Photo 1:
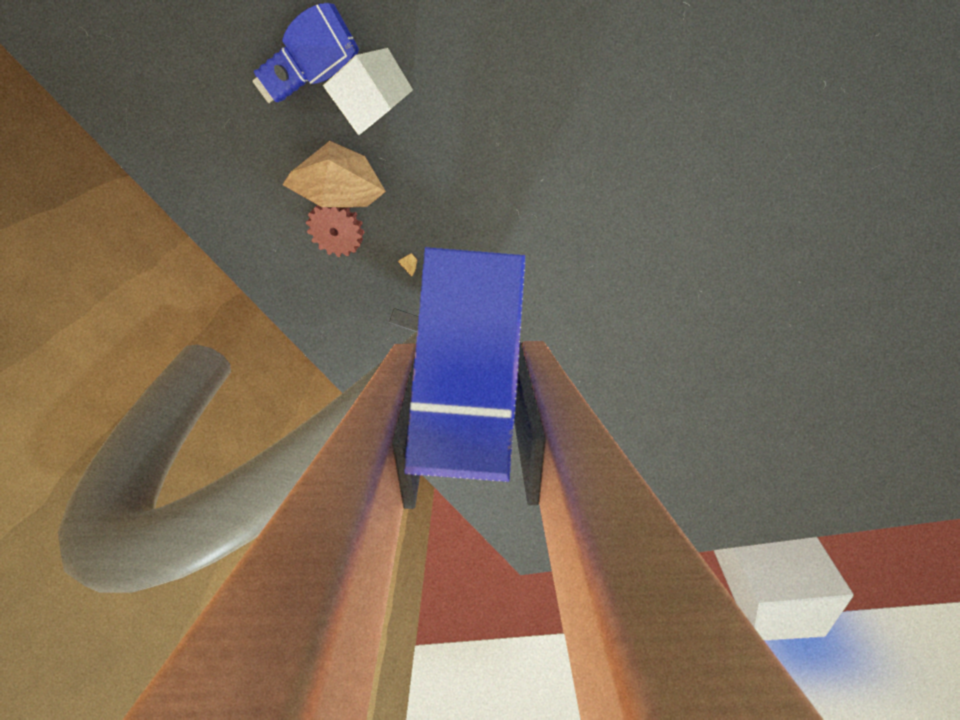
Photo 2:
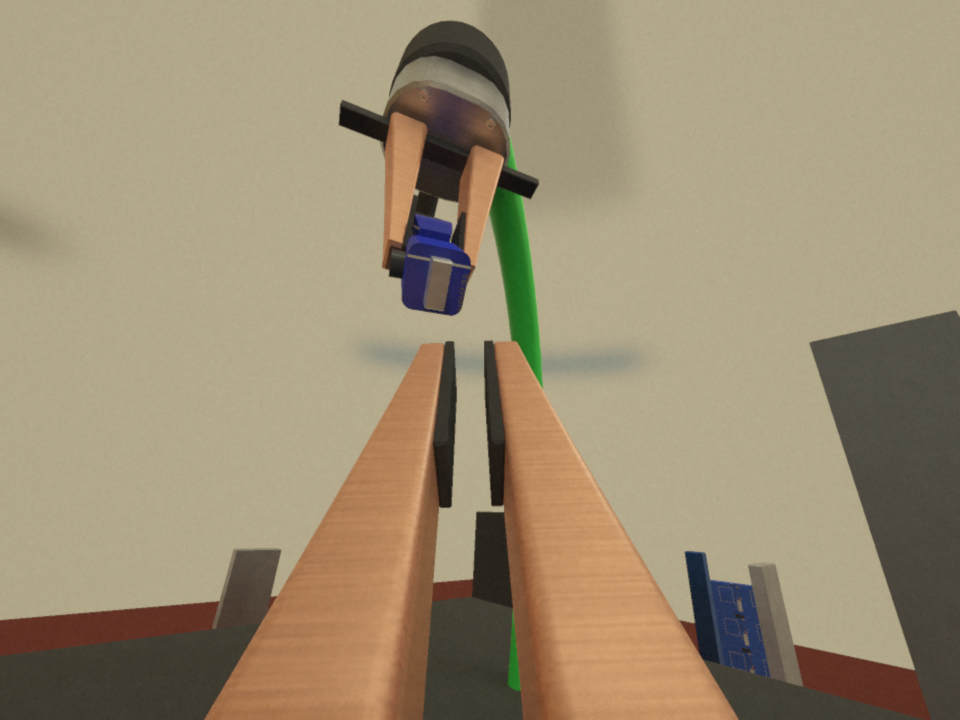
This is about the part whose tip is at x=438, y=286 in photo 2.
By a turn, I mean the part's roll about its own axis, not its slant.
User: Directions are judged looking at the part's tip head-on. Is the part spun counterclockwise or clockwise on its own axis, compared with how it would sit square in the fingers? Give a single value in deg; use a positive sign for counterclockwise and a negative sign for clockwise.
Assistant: 6
